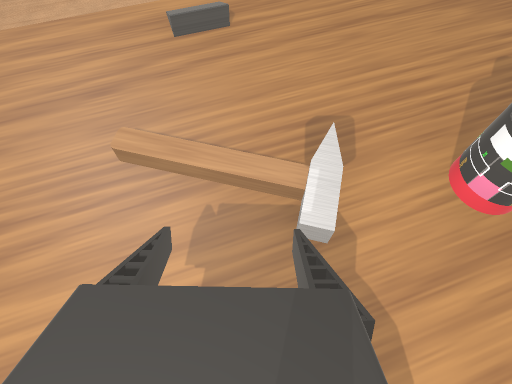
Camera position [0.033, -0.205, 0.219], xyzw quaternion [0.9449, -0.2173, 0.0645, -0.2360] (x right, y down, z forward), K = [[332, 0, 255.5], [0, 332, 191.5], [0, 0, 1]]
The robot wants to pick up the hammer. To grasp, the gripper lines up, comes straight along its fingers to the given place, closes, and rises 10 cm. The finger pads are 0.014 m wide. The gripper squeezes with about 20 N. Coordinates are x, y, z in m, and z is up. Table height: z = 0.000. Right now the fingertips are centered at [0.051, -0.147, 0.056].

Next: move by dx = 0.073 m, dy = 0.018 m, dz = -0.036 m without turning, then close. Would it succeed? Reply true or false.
true

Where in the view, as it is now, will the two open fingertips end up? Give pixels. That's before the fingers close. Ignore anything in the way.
[274, 190] and [366, 192]
